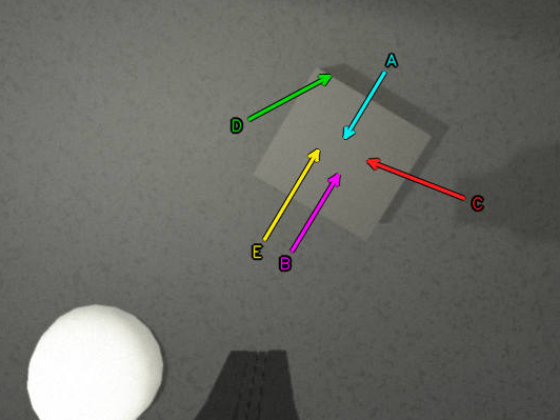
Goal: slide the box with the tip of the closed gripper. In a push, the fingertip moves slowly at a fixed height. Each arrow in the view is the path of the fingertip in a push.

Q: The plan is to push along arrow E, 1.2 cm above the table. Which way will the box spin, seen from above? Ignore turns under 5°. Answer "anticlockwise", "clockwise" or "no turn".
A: clockwise
